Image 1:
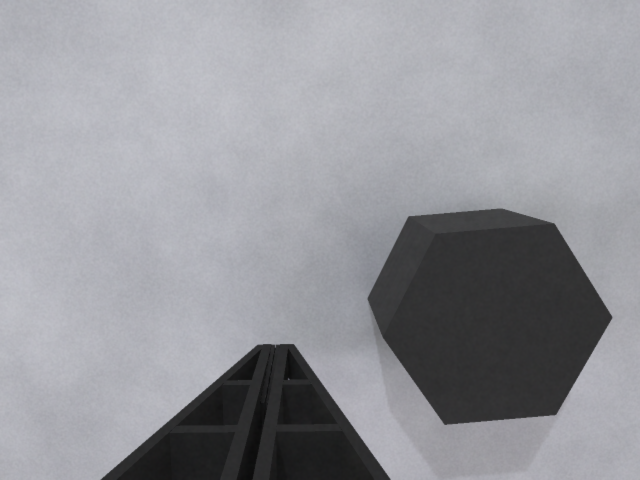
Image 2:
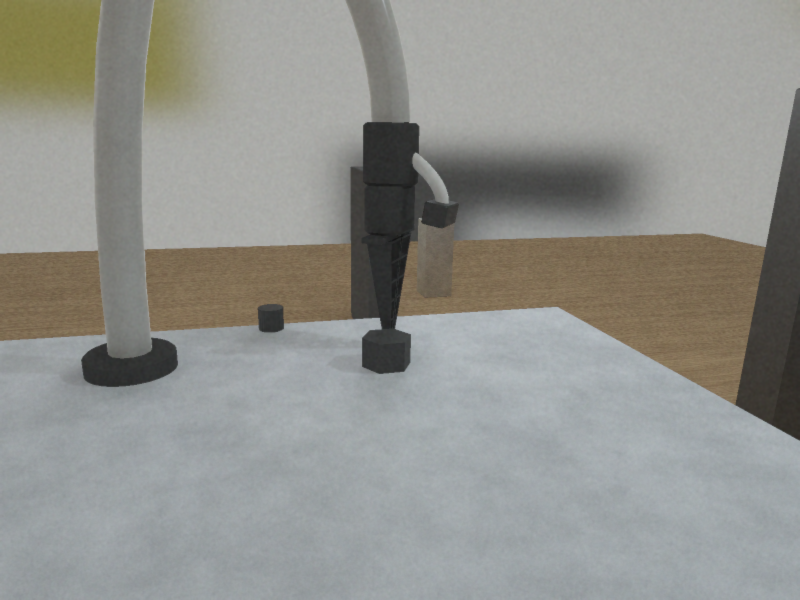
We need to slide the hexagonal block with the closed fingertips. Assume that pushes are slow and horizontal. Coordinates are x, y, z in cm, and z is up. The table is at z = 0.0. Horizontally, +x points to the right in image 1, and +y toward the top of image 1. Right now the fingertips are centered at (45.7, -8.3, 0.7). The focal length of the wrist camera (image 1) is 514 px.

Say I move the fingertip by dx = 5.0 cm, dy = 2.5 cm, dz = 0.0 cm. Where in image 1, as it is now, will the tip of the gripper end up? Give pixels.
(454, 270)

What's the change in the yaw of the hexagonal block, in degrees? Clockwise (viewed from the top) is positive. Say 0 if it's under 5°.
37
